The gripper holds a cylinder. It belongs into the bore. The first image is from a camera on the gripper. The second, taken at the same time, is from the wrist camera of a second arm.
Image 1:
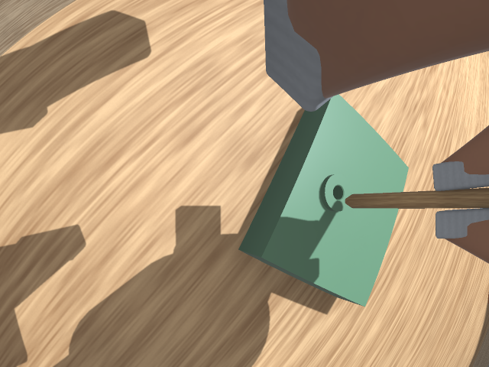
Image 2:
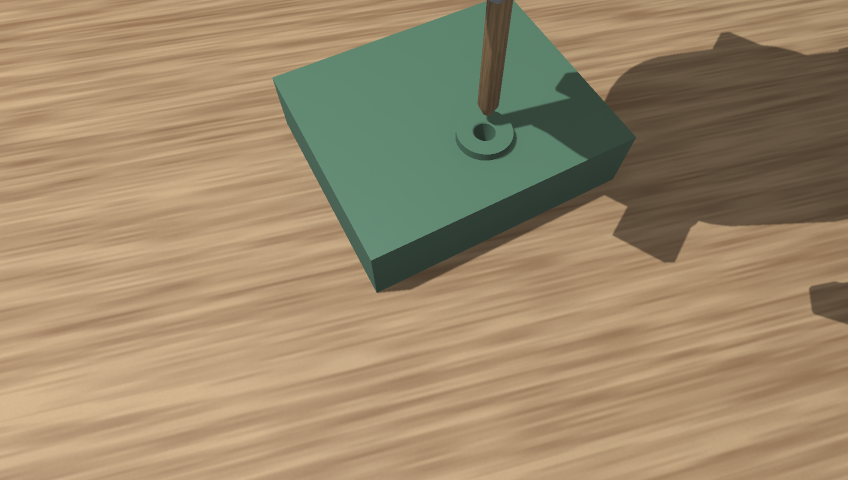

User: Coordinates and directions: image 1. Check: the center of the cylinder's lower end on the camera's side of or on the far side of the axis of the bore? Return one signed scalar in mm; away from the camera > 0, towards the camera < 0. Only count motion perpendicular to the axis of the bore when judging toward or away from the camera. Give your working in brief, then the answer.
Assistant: Image 1: tip at (346, 201), bore at (338, 192)
Image 2: tip at (487, 112), bore at (484, 131)
Let g be the gap along the axis, d the offset away from image 1's camera, and s the offset downward in image 1
s ≈ 4.2 mm
In image 1 it looks 3.6 mm out along the axis: 0.7 g + 0.71 d - 0.02 s = 3.6
In image 2 it looks -0.2 mm across the axis (right is positive): -0.94 d + 0.34 s = -0.2
Solving: g = 3.5 mm, d = 1.7 mm
Answer: 1.7
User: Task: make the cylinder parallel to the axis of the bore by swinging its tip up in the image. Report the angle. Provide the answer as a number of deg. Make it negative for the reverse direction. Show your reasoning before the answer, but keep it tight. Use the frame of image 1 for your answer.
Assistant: Tip at (346, 201)
50 mm back along its center line: (447, 199)
If it were straight, that would be at (444, 196)
The difference has a component of 3.3 px down in the image
At about 2.88 px/mm, that's 3.3 / 2.88 = 1.1 mm
Its tail end leans asin(1.1 / 50) = 1° that way, so its tip points up in the image
Answer: -1
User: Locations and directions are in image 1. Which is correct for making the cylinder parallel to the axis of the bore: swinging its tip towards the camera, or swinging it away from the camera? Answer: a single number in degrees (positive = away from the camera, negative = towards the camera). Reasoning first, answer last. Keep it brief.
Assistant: If it were straight, the cylinder would be seen about 46° from end-on
It's seen about 49° from end-on
Its tail end leans 49 - 46 = 3° away from the camera, so its tip points towards the camera
Answer: 3
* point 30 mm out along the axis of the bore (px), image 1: (389, 188)
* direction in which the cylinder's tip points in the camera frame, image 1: [-0.46, 0.06, 0.88]
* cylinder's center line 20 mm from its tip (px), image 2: (493, 60)
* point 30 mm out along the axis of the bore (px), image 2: (497, 56)
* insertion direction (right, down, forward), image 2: [-0.02, 0.47, 0.88]
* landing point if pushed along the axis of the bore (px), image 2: (485, 119)
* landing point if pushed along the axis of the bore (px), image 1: (341, 201)
